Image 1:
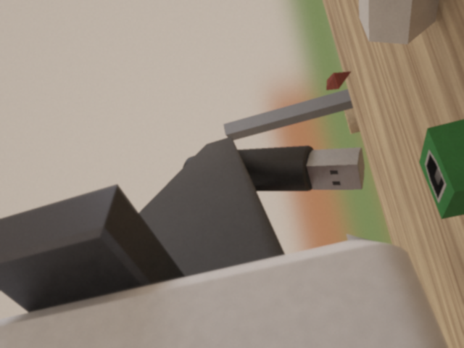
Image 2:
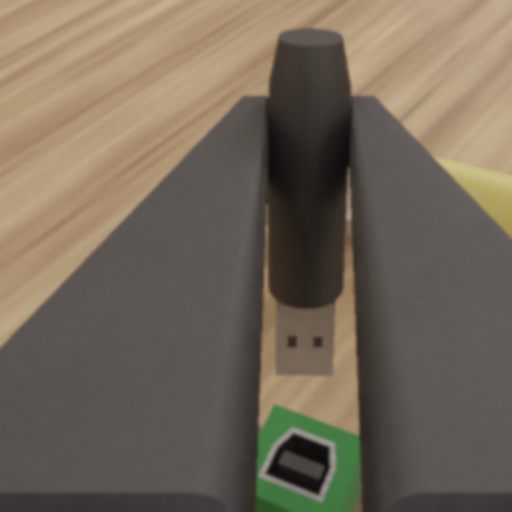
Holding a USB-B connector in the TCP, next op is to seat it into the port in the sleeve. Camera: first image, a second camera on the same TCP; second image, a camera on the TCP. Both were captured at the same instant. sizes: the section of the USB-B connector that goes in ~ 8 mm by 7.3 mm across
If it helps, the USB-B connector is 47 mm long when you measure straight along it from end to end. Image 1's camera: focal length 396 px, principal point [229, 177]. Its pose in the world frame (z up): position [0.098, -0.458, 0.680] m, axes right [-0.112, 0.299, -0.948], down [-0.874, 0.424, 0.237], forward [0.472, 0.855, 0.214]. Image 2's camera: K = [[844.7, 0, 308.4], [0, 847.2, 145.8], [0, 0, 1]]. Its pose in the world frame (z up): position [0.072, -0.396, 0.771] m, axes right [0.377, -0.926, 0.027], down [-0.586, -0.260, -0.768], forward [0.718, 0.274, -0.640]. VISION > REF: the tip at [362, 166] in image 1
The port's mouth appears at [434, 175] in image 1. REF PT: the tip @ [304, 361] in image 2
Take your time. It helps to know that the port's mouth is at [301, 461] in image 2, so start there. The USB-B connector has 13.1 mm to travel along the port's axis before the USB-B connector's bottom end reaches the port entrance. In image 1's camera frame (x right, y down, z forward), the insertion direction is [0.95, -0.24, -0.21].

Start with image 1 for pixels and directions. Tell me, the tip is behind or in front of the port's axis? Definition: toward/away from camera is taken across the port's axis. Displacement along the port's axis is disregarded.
Behind
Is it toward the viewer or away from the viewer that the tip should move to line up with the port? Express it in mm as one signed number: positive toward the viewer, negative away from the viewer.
+5.8
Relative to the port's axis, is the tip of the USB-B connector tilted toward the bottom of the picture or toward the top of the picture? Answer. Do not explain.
Down
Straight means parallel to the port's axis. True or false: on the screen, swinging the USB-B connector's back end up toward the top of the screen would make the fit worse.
True
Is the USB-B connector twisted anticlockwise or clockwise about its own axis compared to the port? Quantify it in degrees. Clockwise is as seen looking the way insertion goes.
Anticlockwise, 22.1°
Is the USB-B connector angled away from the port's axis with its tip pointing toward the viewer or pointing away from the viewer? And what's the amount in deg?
Toward, 13.9°
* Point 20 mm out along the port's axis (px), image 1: [339, 196]
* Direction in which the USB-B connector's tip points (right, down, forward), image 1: [0.89, -0.02, -0.45]
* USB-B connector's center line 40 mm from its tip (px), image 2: [309, 92]
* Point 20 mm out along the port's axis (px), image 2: [305, 380]
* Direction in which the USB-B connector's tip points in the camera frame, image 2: [-0.02, 0.93, 0.36]
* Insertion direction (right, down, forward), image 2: [-0.03, 0.77, 0.64]
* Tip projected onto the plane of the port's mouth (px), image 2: [302, 413]
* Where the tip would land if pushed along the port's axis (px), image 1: [421, 152]
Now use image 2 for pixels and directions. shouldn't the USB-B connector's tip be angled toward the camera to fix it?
no
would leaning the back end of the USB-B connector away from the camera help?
no
